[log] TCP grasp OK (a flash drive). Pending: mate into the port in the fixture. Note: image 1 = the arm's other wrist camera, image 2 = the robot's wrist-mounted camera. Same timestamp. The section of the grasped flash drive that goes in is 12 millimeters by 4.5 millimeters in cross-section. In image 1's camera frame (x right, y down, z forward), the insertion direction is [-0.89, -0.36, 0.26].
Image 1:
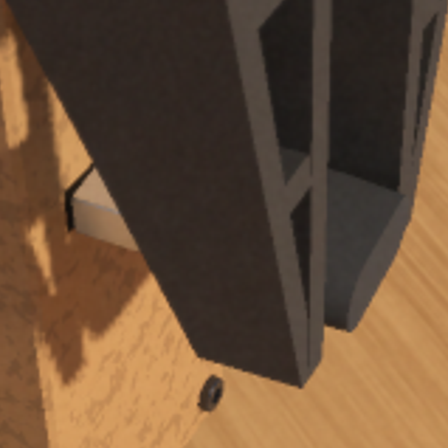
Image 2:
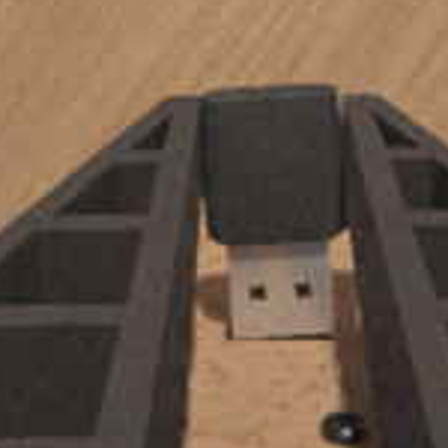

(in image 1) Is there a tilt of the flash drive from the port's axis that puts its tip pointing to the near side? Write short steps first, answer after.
If it were straight, the flash drive would be seen about 64° from end-on
It's seen about 66° from end-on
Its rear end leans 66 - 64 = 2° to the far side, so its tip points to the near side
=> yes
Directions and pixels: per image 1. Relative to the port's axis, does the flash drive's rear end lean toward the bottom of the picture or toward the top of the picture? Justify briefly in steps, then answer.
Tip at [101, 177]
20 mm back along its center line: [289, 235]
If it were straight, that would be at [284, 242]
The difference has a component of 8.5 px toward the top of the picture
At about 10.75 px/mm, that's 8.5 / 10.75 = 0.8 mm
Its rear end leans asin(0.8 / 20) = 2° that way, so its tip points toward the bottom of the picture
=> up
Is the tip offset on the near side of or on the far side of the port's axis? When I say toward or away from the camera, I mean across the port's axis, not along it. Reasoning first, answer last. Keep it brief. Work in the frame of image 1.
Image 1: tip at [101, 177], port at [99, 177]
Image 2: tip at [283, 330], port at [279, 331]
Let g be the gap along the axis, d the offset away from image 1's camera, and s the offset downward in image 1
s ≈ -0.1 mm
In image 1 it looks 0.1 mm out along the axis: 0.9 g + 0.44 d = 0.1
In image 2 it looks 0.5 mm across the axis (right is positive): -0.71 d + 0.71 s = 0.5
Solving: g = 0.5 mm, d = -0.8 mm
=> near side
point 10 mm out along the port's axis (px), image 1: [189, 209]
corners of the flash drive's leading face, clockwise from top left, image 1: [127, 122], [130, 158], [73, 232], [69, 197]
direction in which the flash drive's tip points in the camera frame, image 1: [-0.92, -0.32, 0.23]
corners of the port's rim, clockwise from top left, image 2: [227, 323], [331, 323], [332, 340], [225, 340]
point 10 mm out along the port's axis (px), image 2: [278, 252]
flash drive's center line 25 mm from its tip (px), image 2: [270, 126]
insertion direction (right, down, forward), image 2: [0.01, 0.99, 0.17]
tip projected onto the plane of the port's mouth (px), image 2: [283, 333]
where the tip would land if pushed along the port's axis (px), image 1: [97, 175]
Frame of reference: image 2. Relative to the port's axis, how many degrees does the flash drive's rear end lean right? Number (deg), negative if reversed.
-3
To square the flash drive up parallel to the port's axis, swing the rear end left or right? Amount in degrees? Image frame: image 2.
right, 3°
